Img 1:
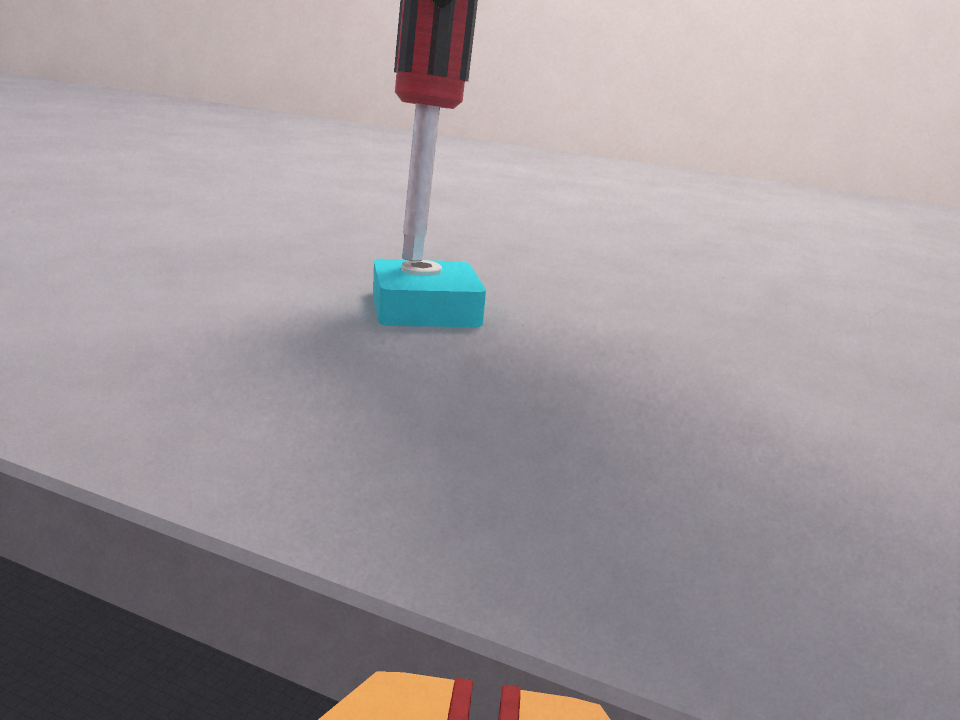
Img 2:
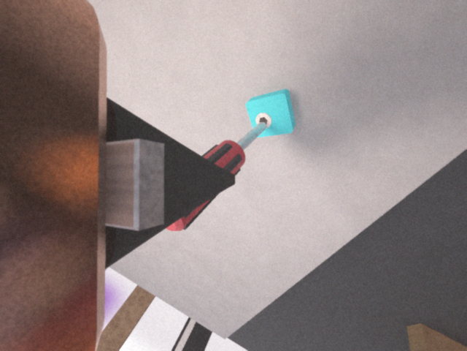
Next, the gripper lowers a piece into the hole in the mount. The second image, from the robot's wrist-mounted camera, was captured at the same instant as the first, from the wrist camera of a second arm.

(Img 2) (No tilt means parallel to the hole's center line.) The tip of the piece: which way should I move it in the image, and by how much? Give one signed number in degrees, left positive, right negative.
6.5°
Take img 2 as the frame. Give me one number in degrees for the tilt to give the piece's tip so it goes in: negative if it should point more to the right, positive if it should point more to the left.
+6.5°
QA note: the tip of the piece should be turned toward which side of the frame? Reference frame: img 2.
Left
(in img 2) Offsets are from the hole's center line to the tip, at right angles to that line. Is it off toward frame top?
No
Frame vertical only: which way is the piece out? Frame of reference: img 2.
Toward the bottom
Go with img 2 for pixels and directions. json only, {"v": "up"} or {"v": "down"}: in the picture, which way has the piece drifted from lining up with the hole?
{"v": "down"}
